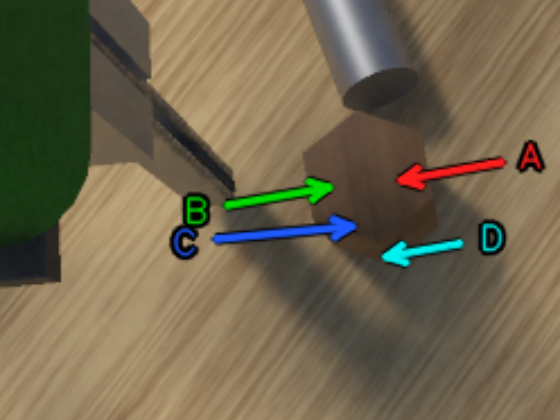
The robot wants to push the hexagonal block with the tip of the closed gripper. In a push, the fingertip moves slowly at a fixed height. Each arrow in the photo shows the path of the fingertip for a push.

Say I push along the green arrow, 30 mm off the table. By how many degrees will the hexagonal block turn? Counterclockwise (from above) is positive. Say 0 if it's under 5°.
0
